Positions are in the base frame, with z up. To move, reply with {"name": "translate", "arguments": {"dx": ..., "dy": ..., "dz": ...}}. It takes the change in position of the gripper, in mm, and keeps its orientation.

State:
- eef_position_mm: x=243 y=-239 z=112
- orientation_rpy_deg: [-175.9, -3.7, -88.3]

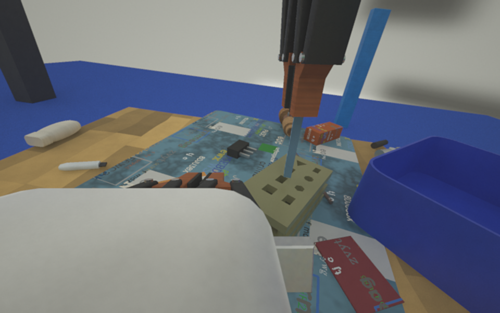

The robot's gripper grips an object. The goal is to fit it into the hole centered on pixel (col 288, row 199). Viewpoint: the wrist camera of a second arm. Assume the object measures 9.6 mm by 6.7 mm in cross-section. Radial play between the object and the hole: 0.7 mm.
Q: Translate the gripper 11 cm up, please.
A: {"name": "translate", "arguments": {"dx": 0, "dy": 0, "dz": 110}}
